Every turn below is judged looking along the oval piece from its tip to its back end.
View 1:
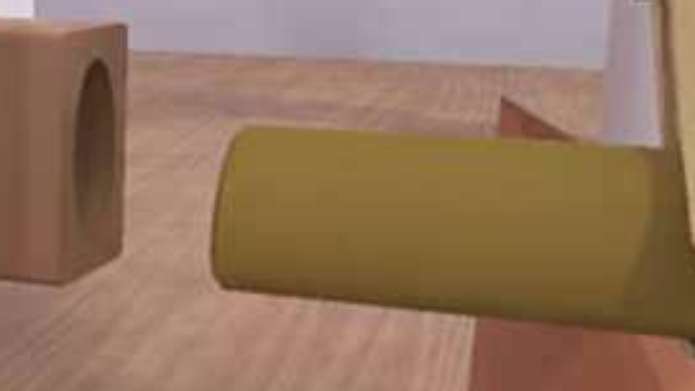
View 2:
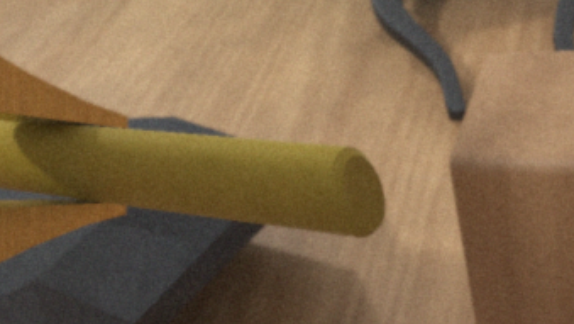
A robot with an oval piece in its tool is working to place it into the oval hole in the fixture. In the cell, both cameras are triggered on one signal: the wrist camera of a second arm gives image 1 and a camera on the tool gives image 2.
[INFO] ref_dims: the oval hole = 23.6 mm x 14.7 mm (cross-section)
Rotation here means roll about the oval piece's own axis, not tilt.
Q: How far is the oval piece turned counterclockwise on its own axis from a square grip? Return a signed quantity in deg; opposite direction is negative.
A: -25
